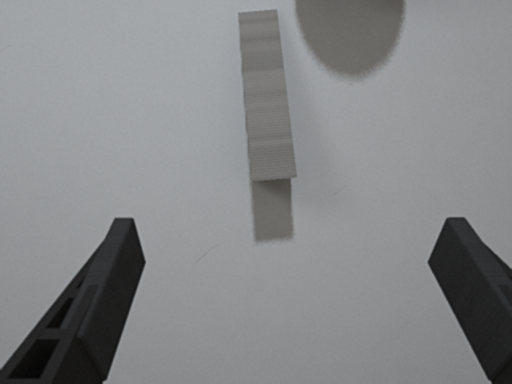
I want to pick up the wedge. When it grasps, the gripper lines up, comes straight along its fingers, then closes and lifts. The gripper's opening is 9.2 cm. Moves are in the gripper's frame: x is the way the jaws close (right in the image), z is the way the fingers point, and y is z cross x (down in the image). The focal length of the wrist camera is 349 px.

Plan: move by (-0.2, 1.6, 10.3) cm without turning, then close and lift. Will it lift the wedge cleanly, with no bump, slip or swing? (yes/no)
no

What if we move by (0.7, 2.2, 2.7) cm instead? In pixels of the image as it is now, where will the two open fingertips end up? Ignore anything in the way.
(186, 233) and (410, 233)

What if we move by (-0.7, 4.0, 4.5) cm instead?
(167, 235) and (357, 235)

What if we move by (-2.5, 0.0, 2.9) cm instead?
(95, 186) and (339, 186)

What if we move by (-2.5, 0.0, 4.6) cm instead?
(109, 163) and (329, 163)

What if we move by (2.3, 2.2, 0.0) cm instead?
(218, 285) and (481, 285)

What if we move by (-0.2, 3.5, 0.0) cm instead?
(155, 309) and (401, 309)
